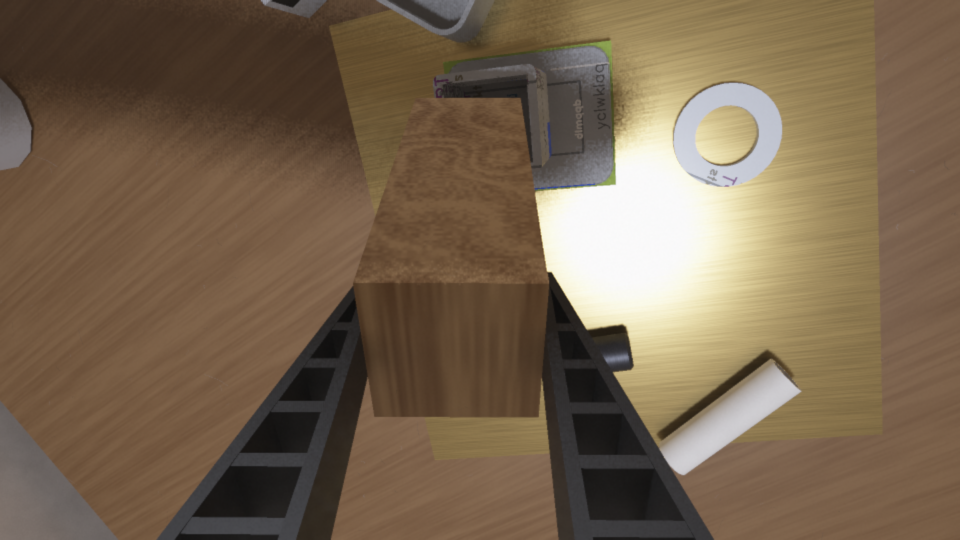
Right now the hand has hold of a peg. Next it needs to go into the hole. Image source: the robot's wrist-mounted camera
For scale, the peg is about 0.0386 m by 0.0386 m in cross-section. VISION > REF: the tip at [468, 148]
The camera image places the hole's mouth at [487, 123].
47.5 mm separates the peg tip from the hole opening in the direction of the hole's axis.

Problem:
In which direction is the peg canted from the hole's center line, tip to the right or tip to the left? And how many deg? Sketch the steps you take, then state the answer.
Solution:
Tip at [468, 148]
50 mm back along its center line: [464, 208]
If it were straight, that would be at [433, 160]
The difference has a component of 27.3 px to the right
At about 3.15 px/mm, that's 27.3 / 3.15 = 8.7 mm
Its rear end leans asin(8.7 / 50) = 10° that way, so its tip points to the left
Answer: left, 10 deg
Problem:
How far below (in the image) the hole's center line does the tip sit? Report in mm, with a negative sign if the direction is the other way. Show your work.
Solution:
Tip at [468, 148], hole at [487, 123]
Gap along the axis ≈ 47.5 mm
Pushed straight in, it lands at [490, 140]
Its miss has a component of 16.4 px toward the bottom of the picture
Scale that way ≈ 2.22 px/mm
Offset = 16.4 / 2.22 = 7.4 mm
Answer: +7.4
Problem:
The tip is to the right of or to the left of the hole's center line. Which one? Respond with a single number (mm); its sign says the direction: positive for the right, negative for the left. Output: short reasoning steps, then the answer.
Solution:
Tip at [468, 148], hole at [487, 123]
Gap along the axis ≈ 47.5 mm
Pushed straight in, it lands at [490, 140]
Its miss has a component of 2.8 px to the right
Scale that way ≈ 2.12 px/mm
Offset = 2.8 / 2.12 = 1.3 mm
Answer: +1.3
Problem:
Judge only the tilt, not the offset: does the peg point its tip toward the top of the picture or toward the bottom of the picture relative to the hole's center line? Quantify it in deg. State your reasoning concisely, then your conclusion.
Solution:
Tip at [468, 148]
50 mm back along its center line: [464, 208]
If it were straight, that would be at [433, 160]
The difference has a component of 48.7 px toward the bottom of the picture
At about 3.24 px/mm, that's 48.7 / 3.24 = 15.0 mm
Its rear end leans asin(15.0 / 50) = 17° that way, so its tip points toward the top of the picture
Answer: up, 17 deg
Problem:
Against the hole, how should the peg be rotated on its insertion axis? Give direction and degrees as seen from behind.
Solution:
Anticlockwise 8°
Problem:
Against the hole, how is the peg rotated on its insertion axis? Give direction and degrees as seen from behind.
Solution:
Clockwise 8°
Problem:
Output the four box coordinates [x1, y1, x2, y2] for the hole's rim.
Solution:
[441, 74, 532, 169]
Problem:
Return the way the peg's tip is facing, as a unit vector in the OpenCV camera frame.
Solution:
[0.01, -0.56, 0.83]
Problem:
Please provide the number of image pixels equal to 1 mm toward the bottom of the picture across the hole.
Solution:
2.2
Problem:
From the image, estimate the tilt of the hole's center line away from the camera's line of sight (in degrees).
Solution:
11 deg
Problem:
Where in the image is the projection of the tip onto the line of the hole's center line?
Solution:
[465, 128]
